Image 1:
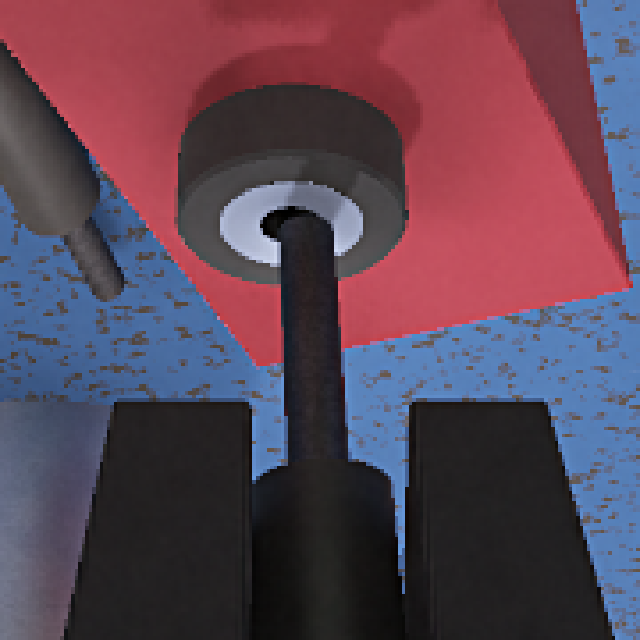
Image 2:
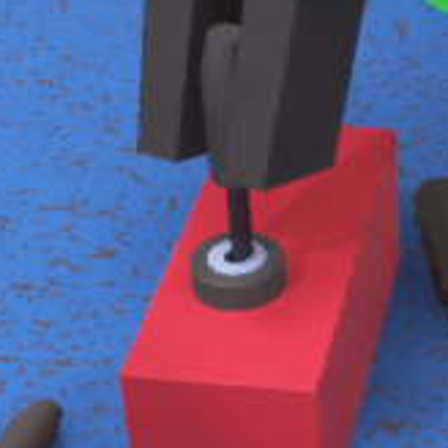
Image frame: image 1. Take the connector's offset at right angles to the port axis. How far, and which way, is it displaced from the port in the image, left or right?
1 mm right
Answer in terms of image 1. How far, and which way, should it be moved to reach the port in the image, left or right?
1 mm left
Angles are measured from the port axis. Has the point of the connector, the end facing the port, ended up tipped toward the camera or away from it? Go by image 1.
Toward the camera
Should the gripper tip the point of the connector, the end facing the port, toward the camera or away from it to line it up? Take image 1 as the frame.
Away from it
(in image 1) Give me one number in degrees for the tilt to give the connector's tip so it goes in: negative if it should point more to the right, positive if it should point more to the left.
-2°
